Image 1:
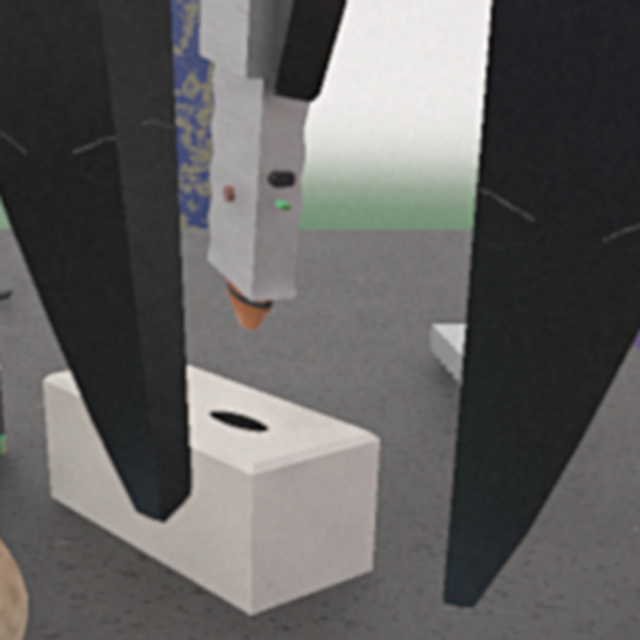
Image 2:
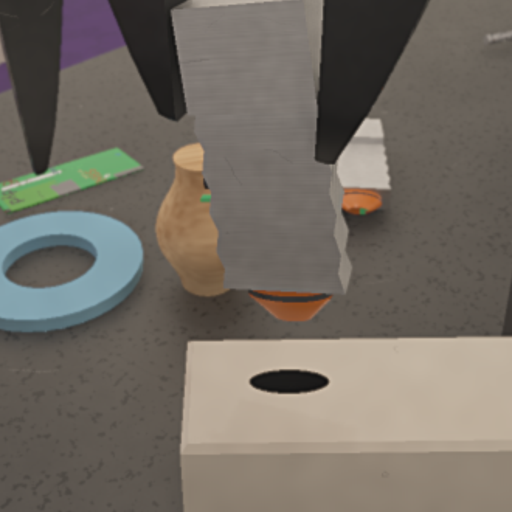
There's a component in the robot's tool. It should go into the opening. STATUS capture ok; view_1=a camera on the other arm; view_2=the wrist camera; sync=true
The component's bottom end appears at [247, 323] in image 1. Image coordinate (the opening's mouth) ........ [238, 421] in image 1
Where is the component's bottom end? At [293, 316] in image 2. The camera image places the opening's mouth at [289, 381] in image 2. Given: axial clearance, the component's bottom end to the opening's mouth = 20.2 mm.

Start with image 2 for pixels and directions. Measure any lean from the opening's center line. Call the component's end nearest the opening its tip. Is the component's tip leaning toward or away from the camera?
It's leaning toward the camera.

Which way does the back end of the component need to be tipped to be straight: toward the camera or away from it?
The back end needs to be tipped toward the camera.

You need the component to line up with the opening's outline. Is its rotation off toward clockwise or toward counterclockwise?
It's off toward clockwise.

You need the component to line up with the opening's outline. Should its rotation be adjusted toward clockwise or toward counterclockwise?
It should be adjusted toward counterclockwise.

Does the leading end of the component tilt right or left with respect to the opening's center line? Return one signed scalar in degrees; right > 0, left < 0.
7.9

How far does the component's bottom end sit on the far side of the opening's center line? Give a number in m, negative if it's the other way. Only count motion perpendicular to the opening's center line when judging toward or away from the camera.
-0.0025

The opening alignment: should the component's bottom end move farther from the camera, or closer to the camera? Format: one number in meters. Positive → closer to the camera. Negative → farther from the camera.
-0.0025

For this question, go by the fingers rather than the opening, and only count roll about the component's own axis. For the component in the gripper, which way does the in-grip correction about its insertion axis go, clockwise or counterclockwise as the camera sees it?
clockwise
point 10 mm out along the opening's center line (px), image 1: [238, 374]
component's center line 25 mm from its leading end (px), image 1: [254, 199]
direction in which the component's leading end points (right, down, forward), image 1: [-0.06, 0.84, 0.53]
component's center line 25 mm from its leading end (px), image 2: [278, 211]
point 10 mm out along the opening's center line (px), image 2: [290, 346]
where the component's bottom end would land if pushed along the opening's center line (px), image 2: [291, 389]
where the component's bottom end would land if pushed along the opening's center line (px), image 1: [247, 418]

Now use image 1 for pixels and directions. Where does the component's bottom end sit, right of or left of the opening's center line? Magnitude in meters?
0.0018 m right

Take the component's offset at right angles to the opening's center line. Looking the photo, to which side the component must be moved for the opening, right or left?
Left
